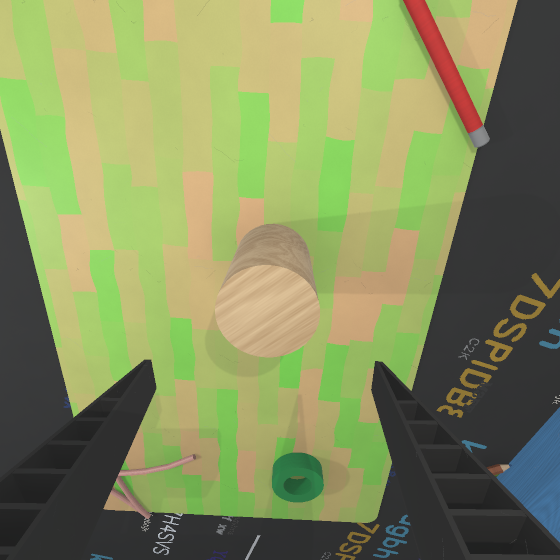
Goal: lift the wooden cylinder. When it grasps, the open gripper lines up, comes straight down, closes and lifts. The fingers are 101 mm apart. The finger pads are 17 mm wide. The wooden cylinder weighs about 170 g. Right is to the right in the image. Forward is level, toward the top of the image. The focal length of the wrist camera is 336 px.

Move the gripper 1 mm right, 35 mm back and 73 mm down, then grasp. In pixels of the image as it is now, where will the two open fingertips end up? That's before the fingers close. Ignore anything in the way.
[199, 345] and [343, 346]

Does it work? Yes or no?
No

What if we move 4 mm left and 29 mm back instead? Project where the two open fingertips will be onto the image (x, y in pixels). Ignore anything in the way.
[155, 421] and [358, 423]

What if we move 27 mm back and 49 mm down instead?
[188, 356] and [349, 358]

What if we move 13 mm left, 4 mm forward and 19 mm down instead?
[141, 342] and [339, 344]

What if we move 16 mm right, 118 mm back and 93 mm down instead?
[232, 414] and [350, 415]
